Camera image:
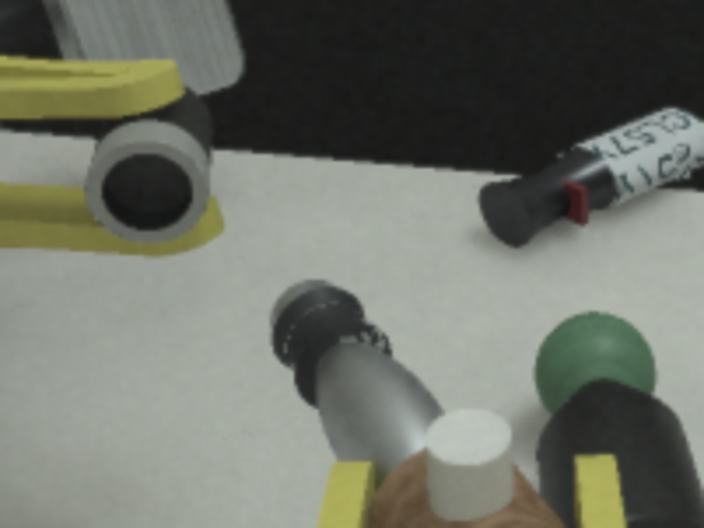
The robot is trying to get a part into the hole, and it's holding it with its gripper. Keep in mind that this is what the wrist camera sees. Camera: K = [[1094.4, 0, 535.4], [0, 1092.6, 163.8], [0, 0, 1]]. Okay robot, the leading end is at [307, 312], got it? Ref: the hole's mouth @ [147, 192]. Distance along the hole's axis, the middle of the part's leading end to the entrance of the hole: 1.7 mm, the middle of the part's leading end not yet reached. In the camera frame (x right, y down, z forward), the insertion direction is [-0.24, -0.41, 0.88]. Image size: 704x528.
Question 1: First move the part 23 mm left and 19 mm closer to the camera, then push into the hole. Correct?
No. Tilt the part's rear end 15° left and 2° farther from the camera, pivoting on its leading end. Then make that move, and guide it straight in.
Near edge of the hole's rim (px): [146, 153]
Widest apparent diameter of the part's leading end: 77 px
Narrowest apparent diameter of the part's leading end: 60 px
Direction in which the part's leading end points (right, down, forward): [-0.49, -0.37, 0.79]
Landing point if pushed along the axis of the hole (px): [306, 306]
